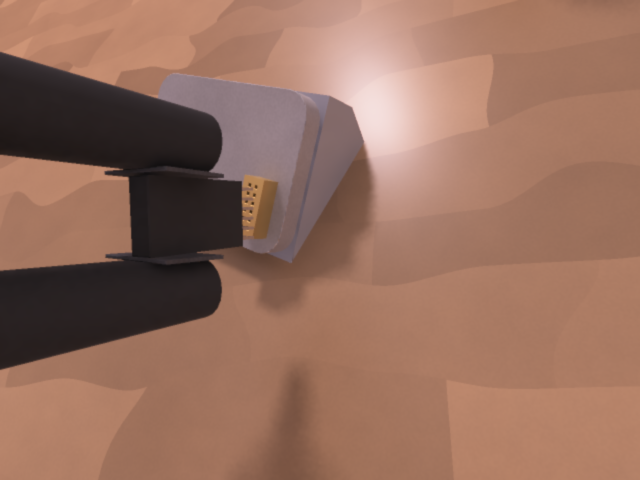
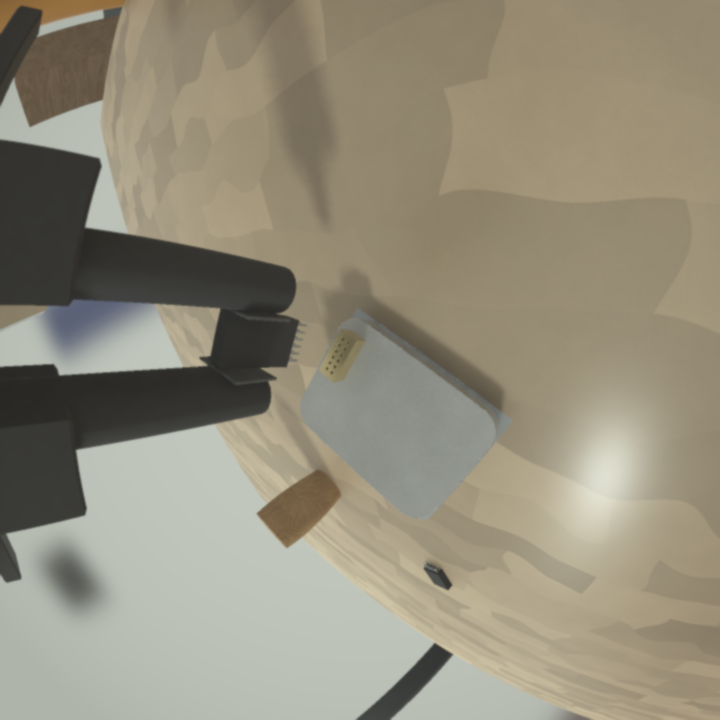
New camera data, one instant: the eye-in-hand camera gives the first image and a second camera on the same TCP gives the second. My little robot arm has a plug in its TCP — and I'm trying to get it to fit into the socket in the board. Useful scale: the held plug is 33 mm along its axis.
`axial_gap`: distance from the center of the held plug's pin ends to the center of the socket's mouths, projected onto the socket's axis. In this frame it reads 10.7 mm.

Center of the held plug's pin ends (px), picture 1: (248, 213)
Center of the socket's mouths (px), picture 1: (248, 206)
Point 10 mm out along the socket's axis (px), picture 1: (224, 205)
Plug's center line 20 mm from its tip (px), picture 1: (190, 215)
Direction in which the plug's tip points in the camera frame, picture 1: [0.51, -0.08, 0.86]
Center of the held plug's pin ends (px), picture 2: (298, 342)
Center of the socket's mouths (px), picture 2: (336, 356)
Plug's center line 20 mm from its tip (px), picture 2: (254, 339)
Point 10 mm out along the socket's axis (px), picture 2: (319, 357)
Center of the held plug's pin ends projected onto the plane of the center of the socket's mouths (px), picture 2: (317, 341)
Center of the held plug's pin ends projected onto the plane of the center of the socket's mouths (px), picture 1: (273, 214)
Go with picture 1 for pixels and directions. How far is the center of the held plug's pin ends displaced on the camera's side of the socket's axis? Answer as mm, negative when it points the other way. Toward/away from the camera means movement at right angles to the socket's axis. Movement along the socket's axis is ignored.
9.9
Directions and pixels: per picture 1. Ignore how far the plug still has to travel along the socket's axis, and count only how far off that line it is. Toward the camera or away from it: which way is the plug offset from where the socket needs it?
Toward
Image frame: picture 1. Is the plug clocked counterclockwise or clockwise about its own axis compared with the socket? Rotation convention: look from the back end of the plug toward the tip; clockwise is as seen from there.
Counterclockwise
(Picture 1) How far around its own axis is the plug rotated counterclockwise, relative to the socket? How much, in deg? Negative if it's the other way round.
15
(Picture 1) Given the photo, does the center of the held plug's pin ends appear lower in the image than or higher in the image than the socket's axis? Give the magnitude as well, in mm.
1.8 mm lower
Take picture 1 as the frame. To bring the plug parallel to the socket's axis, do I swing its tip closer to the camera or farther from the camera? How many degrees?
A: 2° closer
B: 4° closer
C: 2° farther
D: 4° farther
A
